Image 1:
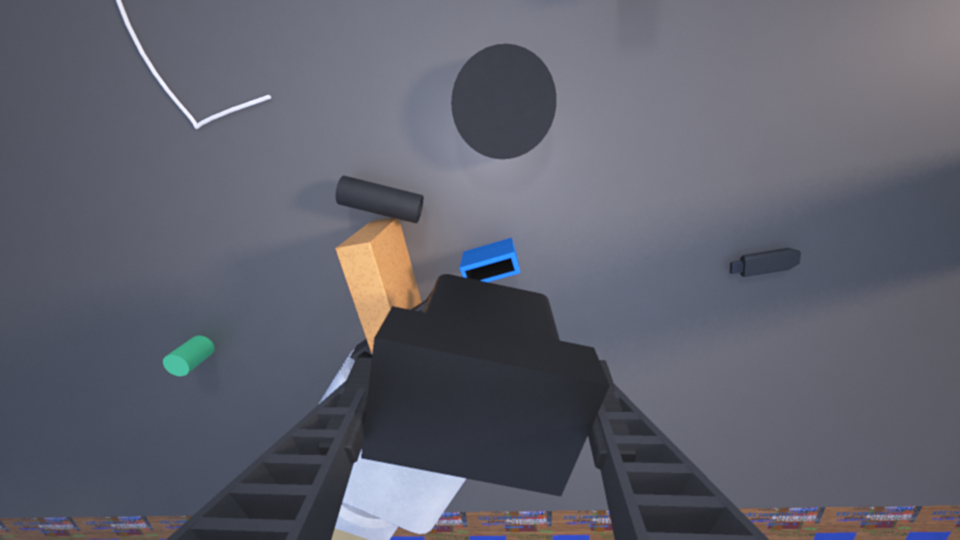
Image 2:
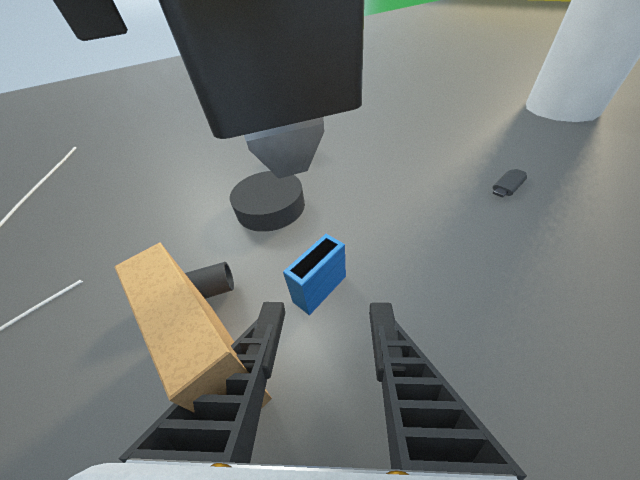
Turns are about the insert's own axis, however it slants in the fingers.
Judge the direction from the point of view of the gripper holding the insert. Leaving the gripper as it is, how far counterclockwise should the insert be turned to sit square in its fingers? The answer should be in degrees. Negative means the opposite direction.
13.2
